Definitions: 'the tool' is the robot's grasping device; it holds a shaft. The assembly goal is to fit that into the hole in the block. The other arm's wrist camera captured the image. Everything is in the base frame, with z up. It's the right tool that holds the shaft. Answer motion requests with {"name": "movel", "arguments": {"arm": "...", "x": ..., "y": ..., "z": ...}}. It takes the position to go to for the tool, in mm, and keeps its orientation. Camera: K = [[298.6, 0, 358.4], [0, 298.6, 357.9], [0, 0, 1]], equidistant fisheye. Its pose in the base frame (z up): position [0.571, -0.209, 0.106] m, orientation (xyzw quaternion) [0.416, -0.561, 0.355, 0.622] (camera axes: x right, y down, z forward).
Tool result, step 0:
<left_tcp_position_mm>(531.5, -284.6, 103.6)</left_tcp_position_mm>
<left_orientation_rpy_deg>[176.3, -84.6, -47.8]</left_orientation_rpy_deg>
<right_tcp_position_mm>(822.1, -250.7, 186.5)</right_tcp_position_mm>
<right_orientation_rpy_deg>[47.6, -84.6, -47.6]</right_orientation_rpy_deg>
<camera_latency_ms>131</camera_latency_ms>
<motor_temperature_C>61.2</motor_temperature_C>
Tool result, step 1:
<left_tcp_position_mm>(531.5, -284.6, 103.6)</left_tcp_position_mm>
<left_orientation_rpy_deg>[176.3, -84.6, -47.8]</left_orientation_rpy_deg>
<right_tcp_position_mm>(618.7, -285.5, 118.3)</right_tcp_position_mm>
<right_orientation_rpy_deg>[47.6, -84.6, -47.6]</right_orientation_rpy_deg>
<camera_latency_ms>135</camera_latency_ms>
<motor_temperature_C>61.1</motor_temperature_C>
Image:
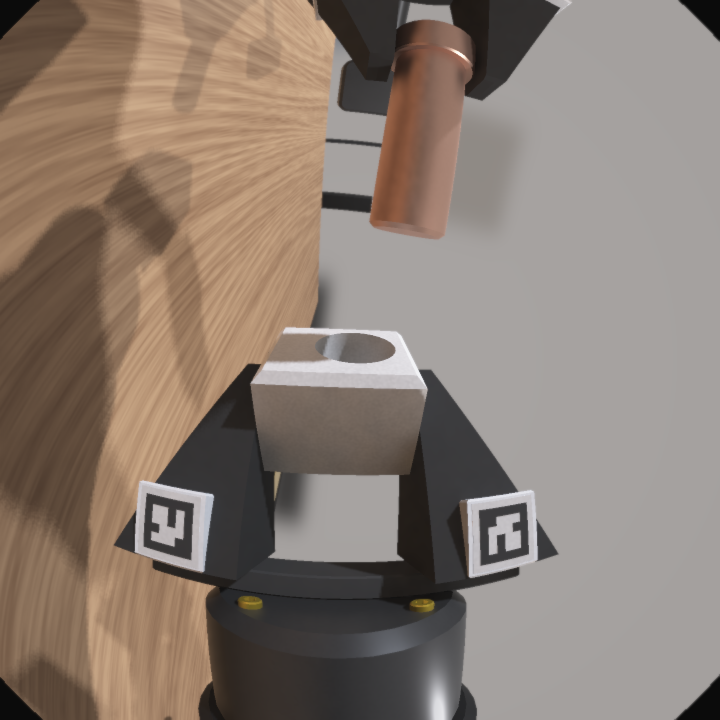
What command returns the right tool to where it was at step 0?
{"name": "movel", "arguments": {"arm": "right", "x": 822.1, "y": -250.7, "z": 186.5}}

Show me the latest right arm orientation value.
[47.6, -84.6, -47.6]
